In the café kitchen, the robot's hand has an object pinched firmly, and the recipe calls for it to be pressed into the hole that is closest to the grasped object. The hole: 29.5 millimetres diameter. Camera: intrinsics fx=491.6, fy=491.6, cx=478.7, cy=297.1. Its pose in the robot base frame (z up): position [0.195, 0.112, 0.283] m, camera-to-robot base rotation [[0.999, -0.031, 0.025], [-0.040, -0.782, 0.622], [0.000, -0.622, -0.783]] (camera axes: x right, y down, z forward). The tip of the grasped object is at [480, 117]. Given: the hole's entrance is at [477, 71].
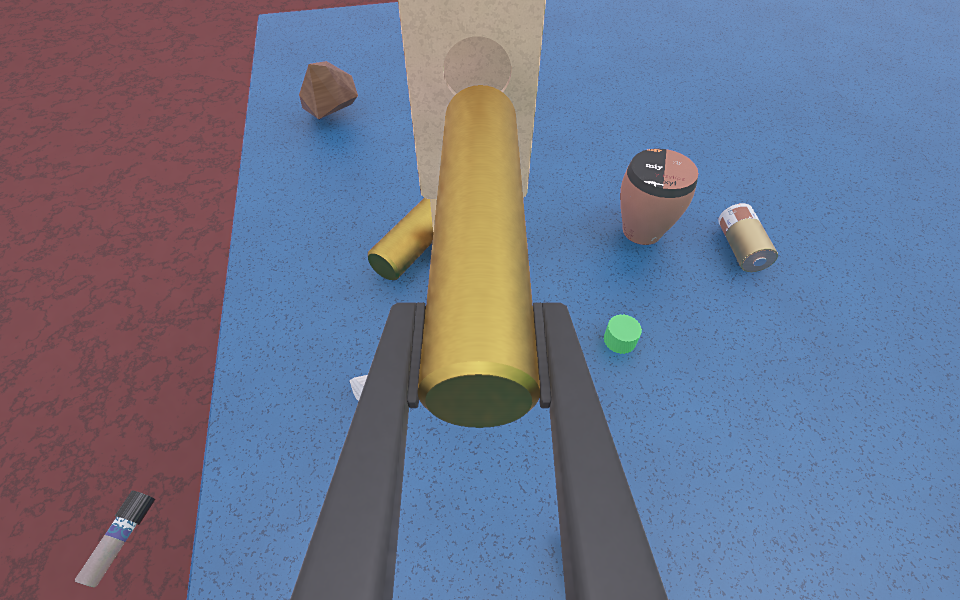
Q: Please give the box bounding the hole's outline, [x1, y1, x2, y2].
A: [443, 36, 511, 103]
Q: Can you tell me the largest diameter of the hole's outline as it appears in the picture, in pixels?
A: 68 px
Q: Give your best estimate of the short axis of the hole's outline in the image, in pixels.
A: 67 px
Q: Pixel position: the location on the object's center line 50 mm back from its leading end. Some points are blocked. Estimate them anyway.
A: [480, 190]
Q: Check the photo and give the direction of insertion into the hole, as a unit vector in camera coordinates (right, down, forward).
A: [0.00, -0.78, 0.62]
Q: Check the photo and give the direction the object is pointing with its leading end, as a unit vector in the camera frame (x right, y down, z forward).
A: [0.01, -0.75, 0.66]
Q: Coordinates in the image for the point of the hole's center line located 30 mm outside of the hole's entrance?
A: [477, 109]
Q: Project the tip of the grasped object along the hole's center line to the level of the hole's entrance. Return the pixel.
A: [480, 89]
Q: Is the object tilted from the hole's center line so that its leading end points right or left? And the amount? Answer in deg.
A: 0°
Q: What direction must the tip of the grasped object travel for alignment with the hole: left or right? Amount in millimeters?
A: Left, 1.5 mm
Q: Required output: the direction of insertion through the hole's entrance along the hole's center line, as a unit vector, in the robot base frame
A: [0.04, 1.00, 0.00]
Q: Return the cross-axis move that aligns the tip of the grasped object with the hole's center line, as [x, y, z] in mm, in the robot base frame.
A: [-1.4, 0.1, 8.0]
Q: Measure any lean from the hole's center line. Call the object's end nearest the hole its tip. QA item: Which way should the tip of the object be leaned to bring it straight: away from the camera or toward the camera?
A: The tip should be leaned 3° toward the camera.
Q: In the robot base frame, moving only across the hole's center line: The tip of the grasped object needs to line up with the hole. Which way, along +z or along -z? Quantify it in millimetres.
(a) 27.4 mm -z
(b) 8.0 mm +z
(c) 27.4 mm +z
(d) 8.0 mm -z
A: b
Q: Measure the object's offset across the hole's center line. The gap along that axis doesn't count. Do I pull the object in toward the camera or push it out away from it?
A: Pull it in toward the camera, 8.0 mm.
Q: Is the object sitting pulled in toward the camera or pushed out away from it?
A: Pushed out away from the camera, 8.0 mm.
